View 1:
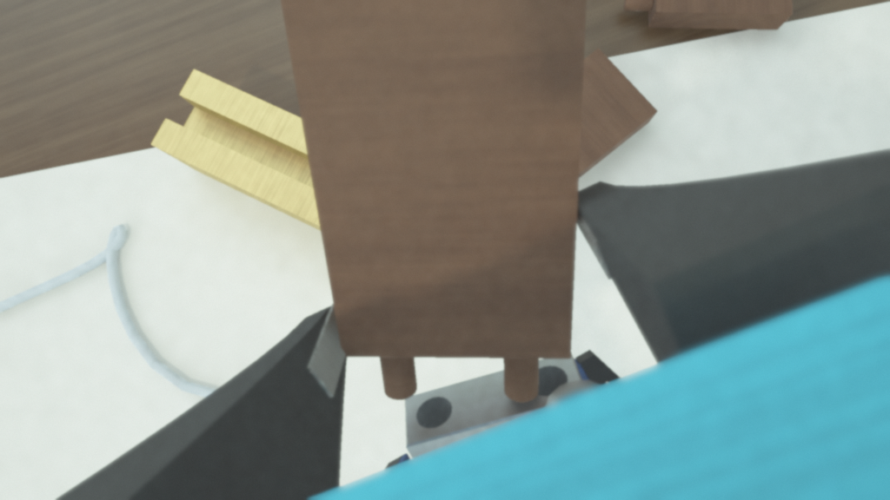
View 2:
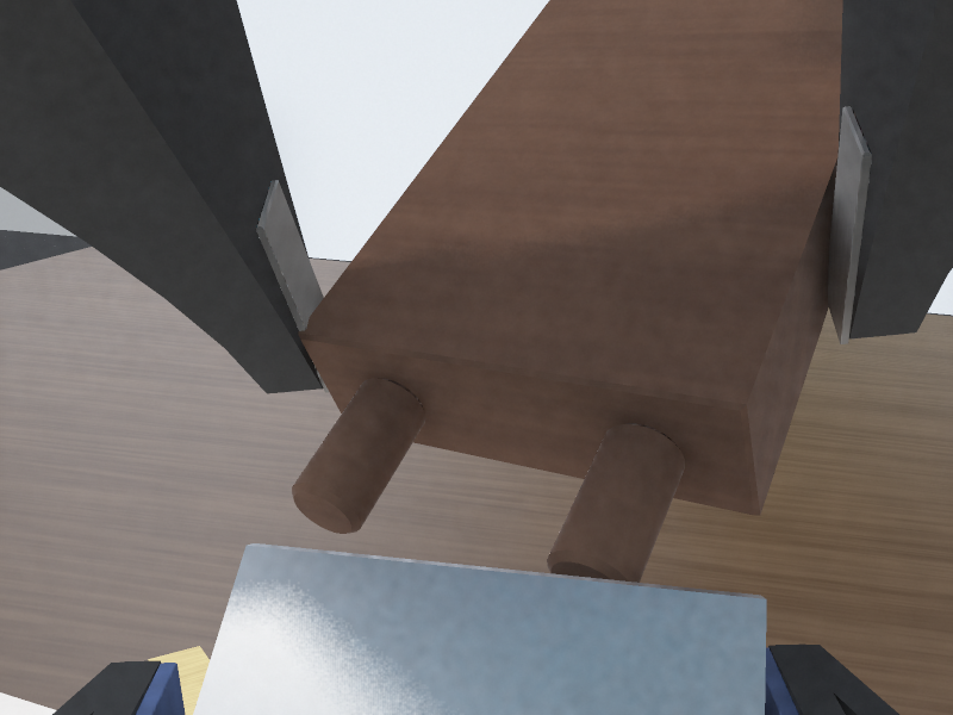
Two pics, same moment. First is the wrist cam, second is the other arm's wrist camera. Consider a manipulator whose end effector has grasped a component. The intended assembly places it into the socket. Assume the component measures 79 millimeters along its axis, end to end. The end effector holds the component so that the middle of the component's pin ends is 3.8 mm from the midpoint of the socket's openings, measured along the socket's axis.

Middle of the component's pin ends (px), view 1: [460, 391]
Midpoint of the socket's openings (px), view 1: [490, 396]
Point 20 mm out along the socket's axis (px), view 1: [464, 330]
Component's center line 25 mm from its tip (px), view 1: [453, 288]
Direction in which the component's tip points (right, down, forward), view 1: [0.06, 0.90, 0.43]
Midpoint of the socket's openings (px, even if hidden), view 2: [504, 597]
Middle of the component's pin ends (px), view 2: [444, 546]
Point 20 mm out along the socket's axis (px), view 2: [539, 382]
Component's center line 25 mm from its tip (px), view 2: [559, 334]
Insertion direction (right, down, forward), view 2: [-0.17, 0.83, -0.52]
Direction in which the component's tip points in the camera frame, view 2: [-0.43, 0.71, -0.56]
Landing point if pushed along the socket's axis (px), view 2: [435, 590]
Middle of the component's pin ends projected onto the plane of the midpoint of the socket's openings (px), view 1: [465, 403]
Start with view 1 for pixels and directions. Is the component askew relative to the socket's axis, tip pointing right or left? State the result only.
Left
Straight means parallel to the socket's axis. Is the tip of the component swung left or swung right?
It's swung left.
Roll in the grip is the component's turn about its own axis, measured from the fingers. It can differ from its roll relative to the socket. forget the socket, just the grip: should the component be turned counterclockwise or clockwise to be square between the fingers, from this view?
counterclockwise
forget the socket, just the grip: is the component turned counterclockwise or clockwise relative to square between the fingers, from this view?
clockwise
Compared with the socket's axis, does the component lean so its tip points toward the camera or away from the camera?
Toward
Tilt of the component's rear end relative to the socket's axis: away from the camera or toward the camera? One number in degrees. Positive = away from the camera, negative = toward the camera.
6
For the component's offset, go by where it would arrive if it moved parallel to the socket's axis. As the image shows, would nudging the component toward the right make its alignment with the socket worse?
No
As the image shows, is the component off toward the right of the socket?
No
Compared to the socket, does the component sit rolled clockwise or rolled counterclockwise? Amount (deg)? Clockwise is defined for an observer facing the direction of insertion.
Clockwise, 9 degrees
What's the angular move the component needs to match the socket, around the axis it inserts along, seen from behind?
9 degrees counterclockwise
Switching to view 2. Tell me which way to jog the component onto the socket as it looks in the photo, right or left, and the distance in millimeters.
Right, 5.5 millimeters
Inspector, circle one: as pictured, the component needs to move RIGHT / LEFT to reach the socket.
Right
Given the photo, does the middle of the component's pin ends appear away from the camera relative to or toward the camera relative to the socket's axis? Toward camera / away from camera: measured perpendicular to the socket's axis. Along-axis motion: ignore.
Away
